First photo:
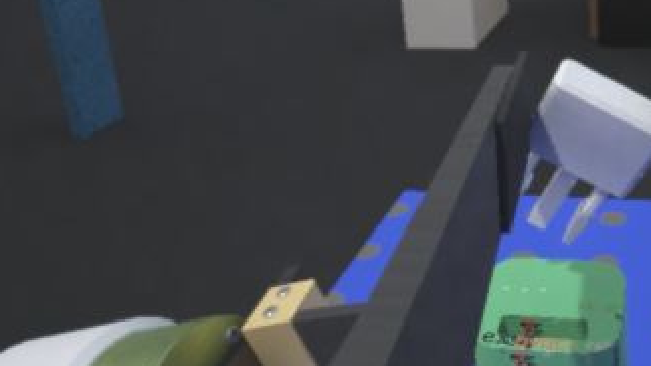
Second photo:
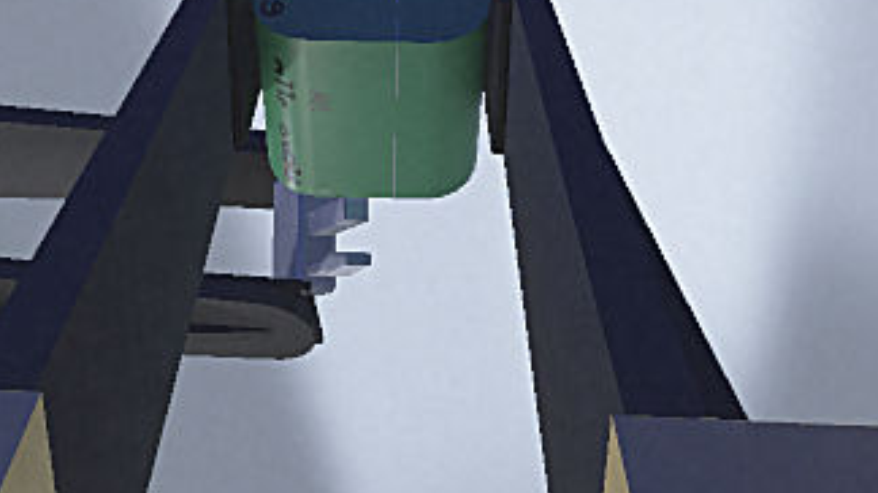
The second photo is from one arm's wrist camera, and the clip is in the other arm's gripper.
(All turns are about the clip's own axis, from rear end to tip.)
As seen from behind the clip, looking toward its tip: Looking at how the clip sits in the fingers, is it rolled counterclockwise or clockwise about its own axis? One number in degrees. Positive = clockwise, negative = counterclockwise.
17

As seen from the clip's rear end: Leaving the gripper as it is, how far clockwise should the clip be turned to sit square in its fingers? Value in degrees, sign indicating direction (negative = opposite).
-17

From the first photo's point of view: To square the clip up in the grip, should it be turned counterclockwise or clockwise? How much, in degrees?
counterclockwise, 17 degrees
